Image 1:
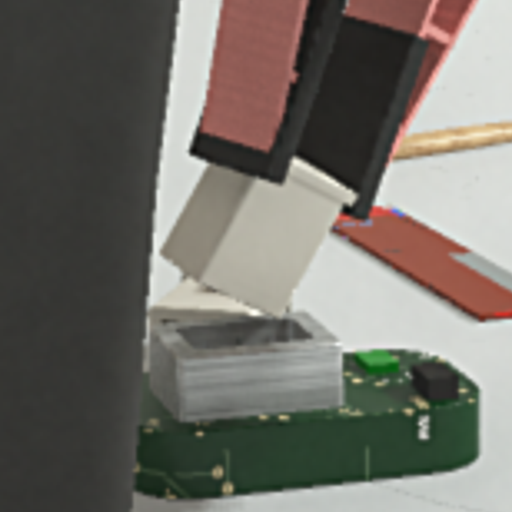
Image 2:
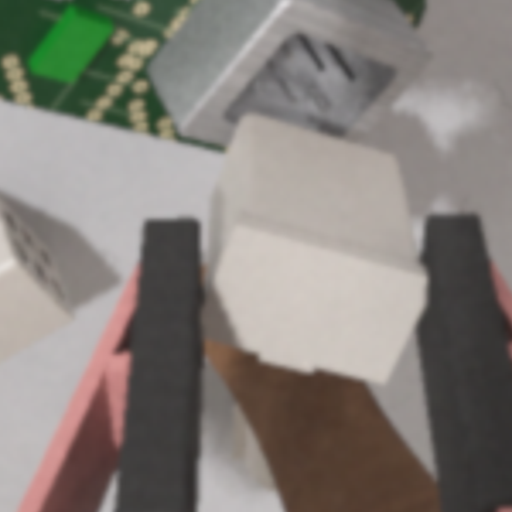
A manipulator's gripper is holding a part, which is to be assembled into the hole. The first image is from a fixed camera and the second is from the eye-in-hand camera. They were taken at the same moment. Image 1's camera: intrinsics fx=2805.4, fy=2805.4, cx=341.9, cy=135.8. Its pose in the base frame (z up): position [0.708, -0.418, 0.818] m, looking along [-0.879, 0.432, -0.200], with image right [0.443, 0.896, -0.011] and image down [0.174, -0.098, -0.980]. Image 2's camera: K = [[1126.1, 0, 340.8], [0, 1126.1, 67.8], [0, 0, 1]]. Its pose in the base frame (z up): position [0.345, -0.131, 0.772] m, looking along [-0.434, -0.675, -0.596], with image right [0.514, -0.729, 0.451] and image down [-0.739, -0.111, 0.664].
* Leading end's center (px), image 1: x=218, y=286
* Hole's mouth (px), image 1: x=244, y=333
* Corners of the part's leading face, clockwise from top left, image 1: x=155, y=251, x=241, y=290, x=282, y=321, x=195, y=282
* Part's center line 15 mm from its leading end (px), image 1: x=260, y=212
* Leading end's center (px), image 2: x=303, y=180
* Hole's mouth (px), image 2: x=313, y=94
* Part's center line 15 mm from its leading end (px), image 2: x=309, y=249
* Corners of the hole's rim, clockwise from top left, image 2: x=292, y=29, x=402, y=70, x=331, y=149, x=217, y=119
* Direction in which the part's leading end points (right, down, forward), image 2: [-0.07, -0.44, 0.90]
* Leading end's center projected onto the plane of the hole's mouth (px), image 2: x=282, y=144
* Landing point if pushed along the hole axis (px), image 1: x=219, y=321
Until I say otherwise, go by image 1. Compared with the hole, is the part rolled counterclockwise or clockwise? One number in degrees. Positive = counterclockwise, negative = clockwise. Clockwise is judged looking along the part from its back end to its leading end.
17
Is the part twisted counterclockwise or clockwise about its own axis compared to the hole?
Counterclockwise
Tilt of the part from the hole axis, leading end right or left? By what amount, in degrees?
30° left
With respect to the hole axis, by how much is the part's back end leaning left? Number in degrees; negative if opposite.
-30
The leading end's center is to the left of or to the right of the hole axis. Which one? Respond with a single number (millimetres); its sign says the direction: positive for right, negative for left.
-4
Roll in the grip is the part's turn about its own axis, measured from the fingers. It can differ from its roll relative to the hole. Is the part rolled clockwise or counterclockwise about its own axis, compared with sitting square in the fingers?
Clockwise
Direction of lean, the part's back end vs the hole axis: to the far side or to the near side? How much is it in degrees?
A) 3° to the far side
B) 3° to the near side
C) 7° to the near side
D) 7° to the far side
D
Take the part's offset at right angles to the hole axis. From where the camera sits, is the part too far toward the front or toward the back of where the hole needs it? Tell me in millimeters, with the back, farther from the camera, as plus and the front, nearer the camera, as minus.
+8 mm
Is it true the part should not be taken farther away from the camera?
Yes
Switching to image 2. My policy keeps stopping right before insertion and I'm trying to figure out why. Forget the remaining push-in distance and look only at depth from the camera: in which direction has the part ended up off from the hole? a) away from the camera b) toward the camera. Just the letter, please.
a
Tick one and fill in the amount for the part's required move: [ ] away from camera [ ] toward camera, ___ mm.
Toward camera, 6 mm
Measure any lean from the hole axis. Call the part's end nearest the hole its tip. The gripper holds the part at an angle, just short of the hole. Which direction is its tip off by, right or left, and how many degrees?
Right, 13 degrees
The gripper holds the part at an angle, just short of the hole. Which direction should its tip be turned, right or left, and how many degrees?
Left, 13 degrees
